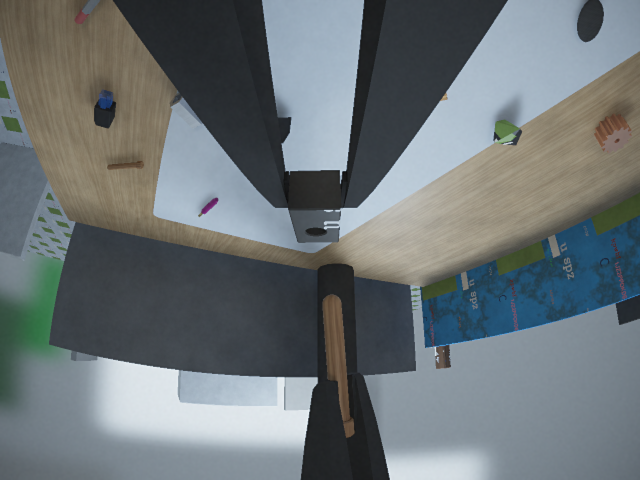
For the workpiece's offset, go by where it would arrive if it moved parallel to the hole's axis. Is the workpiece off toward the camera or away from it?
toward
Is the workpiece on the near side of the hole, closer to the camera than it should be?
Yes
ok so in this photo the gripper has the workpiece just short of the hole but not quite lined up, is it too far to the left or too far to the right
too far to the right
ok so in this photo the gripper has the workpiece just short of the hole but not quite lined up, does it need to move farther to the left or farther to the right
farther to the left
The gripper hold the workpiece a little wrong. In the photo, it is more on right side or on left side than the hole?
Right side
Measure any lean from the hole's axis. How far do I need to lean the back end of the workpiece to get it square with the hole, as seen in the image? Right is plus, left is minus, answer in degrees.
-4°
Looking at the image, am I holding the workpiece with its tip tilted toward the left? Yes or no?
Yes
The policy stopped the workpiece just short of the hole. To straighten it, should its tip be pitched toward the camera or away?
Its tip should be pitched away from the camera.
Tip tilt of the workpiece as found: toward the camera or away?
As found, the tip is tilted 4° toward the camera.
